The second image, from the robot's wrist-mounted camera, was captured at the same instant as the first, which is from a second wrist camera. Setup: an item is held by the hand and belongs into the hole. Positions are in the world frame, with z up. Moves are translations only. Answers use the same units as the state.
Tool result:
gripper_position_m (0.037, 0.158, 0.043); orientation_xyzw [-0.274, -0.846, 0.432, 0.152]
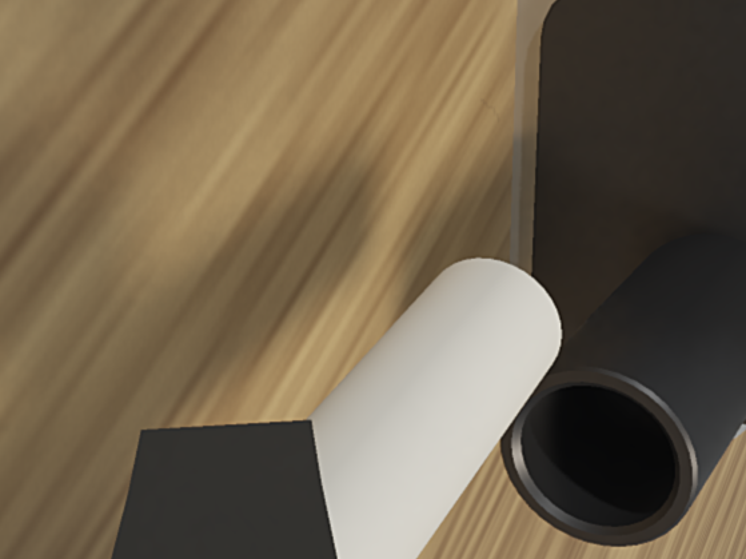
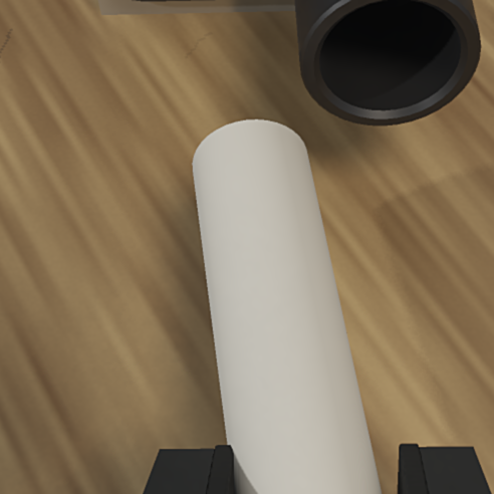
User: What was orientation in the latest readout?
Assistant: [-0.274, -0.846, 0.432, 0.152]
